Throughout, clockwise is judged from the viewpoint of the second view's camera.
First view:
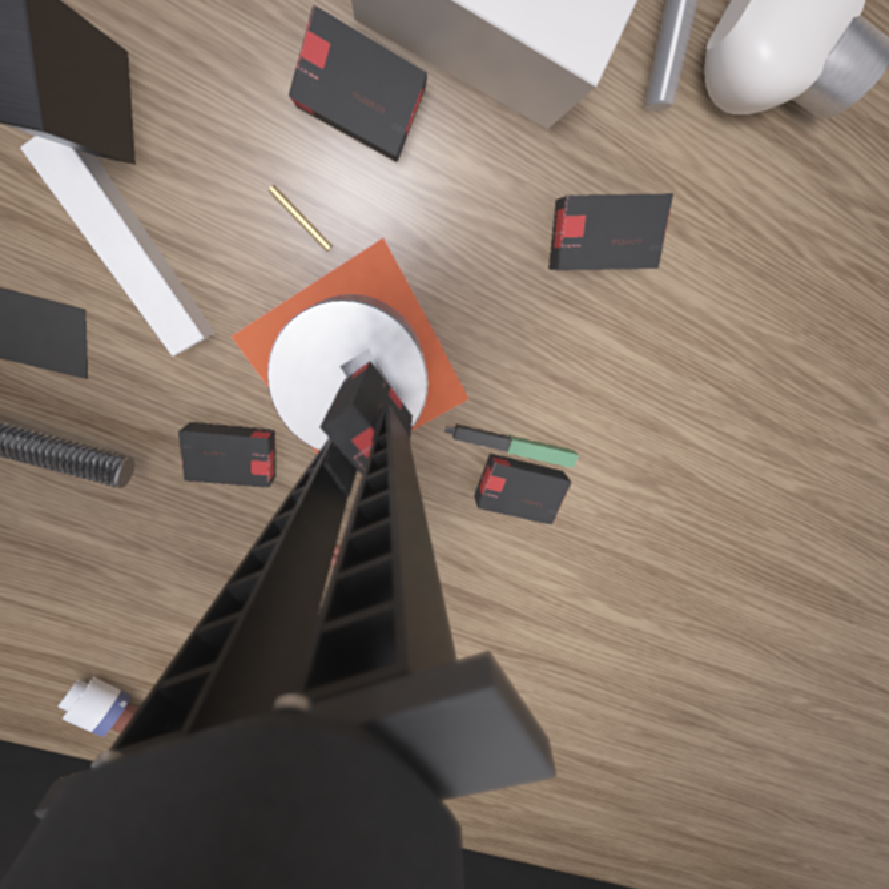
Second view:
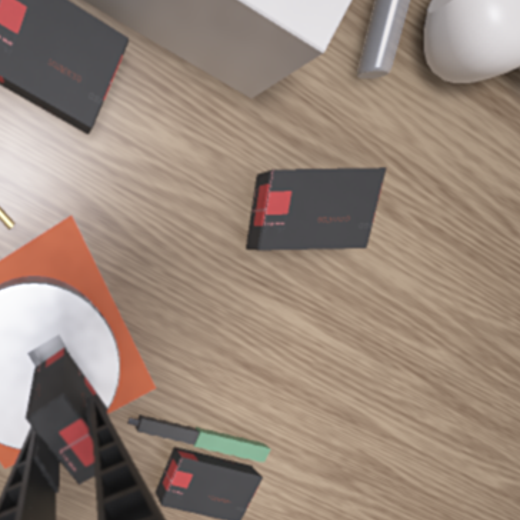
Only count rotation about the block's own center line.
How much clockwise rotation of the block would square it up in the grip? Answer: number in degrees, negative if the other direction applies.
+8

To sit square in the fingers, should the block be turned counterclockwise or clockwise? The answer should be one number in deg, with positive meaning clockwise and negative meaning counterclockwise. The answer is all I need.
+8

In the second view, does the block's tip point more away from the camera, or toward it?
away
